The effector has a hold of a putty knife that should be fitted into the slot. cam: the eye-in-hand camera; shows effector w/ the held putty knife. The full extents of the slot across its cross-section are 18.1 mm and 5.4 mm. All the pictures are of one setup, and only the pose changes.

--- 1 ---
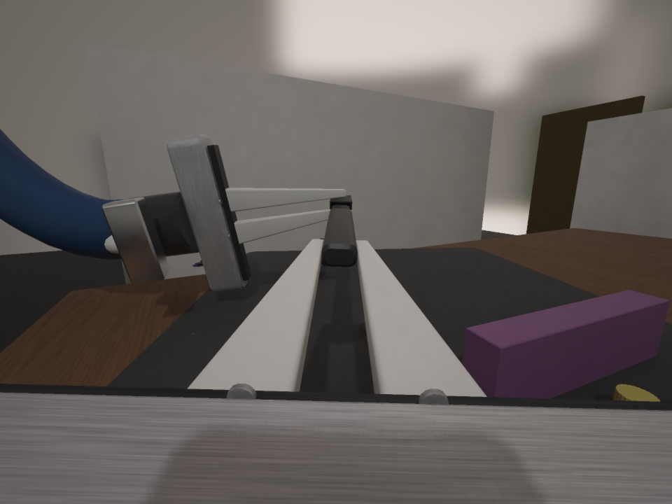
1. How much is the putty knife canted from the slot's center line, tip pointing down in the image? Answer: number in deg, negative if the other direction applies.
0
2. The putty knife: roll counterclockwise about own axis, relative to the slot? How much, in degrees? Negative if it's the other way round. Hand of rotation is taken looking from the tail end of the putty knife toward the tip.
0
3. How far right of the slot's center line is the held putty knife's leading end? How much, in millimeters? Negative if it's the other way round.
0.0
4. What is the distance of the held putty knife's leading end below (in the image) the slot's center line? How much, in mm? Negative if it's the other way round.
0.0
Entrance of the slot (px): [340, 205]
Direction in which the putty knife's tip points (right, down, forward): [0.01, -0.33, 0.94]

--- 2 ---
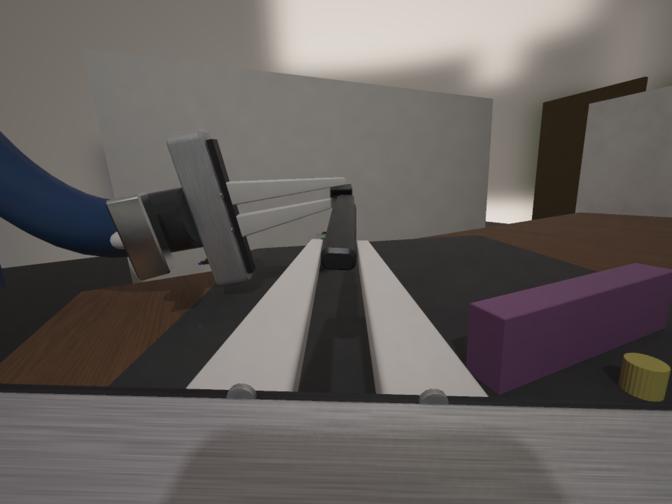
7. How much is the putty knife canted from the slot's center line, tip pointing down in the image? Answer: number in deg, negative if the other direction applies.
-5
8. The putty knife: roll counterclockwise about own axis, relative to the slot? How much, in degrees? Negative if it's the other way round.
-2
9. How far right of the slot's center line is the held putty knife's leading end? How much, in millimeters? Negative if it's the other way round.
4.5
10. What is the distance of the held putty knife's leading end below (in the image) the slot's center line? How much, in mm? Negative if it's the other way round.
1.0
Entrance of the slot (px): [341, 193]
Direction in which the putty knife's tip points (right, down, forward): [0.05, -0.41, 0.91]

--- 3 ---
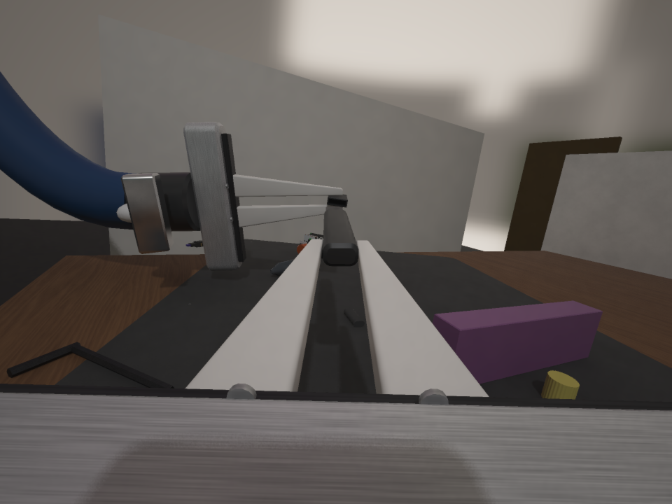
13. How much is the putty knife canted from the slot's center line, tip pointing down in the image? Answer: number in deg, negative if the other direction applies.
0
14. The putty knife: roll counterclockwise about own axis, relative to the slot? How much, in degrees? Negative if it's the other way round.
7
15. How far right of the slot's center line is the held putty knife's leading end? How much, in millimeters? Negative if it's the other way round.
-3.2
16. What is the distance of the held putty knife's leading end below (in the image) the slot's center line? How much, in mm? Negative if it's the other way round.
-1.0
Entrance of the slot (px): [337, 202]
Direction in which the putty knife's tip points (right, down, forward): [-0.04, -0.32, 0.95]

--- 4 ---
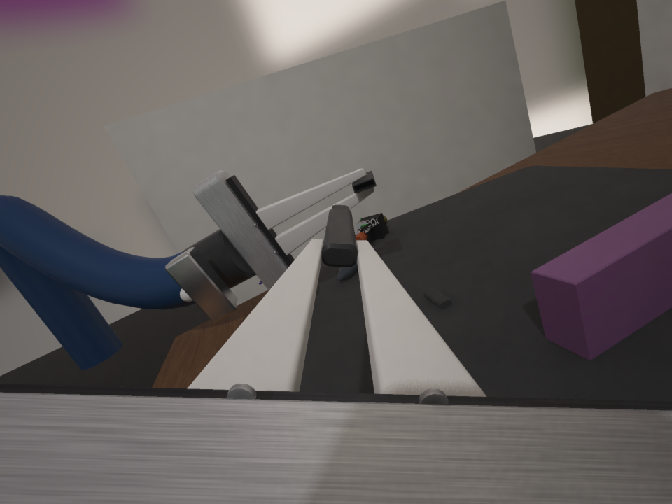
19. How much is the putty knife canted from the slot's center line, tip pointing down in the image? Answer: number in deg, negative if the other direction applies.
6
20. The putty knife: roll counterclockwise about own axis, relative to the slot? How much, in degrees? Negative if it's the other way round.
-23
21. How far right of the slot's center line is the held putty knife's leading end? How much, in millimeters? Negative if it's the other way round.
-21.3
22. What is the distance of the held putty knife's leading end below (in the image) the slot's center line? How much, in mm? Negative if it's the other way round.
17.7
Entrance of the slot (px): [364, 185]
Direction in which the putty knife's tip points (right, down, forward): [0.01, -0.33, 0.94]

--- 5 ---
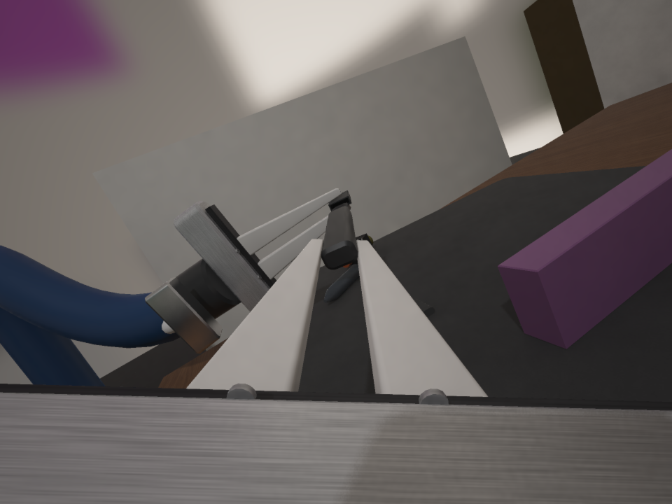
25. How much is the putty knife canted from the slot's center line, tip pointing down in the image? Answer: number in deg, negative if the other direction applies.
0
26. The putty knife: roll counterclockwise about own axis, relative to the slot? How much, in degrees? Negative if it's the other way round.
0
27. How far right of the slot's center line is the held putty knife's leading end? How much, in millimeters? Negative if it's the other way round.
0.3
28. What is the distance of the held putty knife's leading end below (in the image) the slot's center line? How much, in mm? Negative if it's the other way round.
0.7
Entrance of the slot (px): [339, 204]
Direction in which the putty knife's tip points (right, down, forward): [0.01, -0.33, 0.94]
